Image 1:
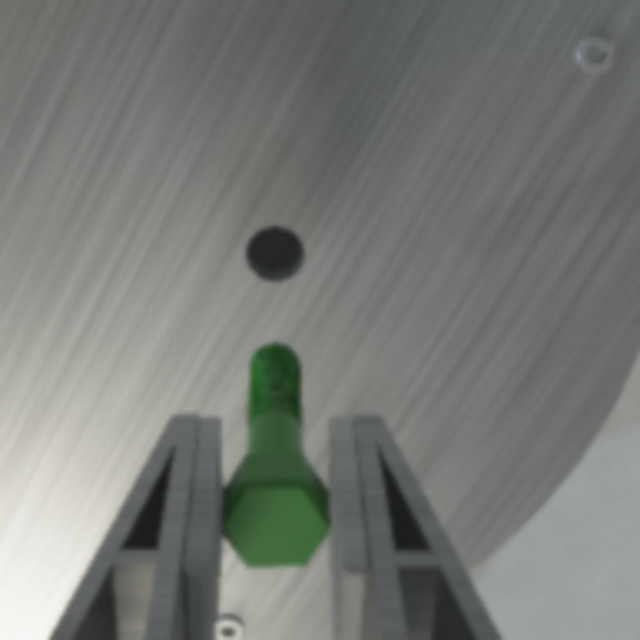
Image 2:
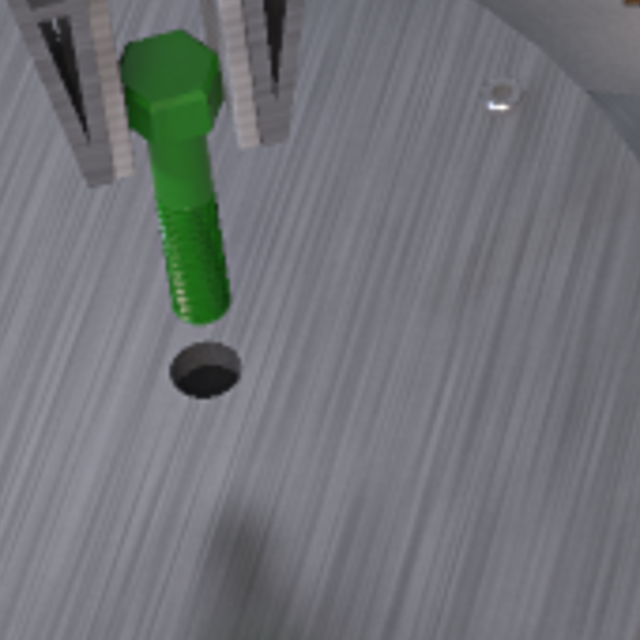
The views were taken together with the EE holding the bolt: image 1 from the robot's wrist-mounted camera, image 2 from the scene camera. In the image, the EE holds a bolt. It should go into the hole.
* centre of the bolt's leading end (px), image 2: (201, 303)
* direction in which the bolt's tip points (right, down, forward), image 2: [0.12, 0.70, 0.70]
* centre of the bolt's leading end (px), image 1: (274, 364)
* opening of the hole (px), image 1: (275, 254)
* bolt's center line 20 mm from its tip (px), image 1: (275, 449)
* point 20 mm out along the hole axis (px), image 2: (186, 242)
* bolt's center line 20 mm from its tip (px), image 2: (181, 169)
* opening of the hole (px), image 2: (205, 369)
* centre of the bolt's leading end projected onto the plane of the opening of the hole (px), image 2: (219, 419)

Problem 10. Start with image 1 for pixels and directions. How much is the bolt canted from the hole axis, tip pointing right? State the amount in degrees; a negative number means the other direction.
0

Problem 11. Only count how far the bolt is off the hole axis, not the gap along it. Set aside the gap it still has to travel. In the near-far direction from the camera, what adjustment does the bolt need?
Move it nearer the camera.
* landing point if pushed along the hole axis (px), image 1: (274, 303)
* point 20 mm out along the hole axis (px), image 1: (275, 316)
